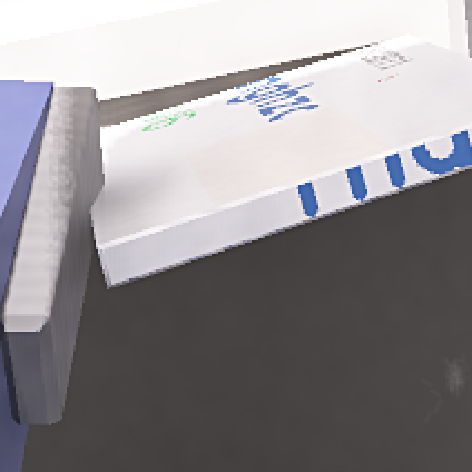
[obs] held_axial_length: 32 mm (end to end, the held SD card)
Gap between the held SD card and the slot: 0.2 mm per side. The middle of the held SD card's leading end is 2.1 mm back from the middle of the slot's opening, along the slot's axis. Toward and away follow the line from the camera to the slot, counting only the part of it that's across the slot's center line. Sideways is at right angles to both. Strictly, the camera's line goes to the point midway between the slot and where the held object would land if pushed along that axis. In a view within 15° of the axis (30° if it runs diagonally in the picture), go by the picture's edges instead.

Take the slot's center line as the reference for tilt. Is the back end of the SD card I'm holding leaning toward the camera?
Yes.
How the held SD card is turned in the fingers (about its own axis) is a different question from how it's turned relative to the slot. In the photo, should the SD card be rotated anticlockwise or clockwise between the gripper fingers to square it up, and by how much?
It should be rotated 16° clockwise between the fingers.
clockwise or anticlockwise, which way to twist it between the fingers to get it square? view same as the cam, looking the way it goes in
clockwise
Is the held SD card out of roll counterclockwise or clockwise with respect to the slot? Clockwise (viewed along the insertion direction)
counterclockwise
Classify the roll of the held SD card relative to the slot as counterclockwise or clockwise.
counterclockwise
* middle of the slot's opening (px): (243, 86)
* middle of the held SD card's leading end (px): (250, 98)
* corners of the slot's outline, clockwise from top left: (68, 107), (405, 36), (408, 67), (74, 139)
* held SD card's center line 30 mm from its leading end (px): (337, 180)
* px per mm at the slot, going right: 14.2
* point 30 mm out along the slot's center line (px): (355, 335)
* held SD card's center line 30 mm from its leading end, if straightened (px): (367, 358)
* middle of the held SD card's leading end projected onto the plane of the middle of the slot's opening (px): (244, 85)
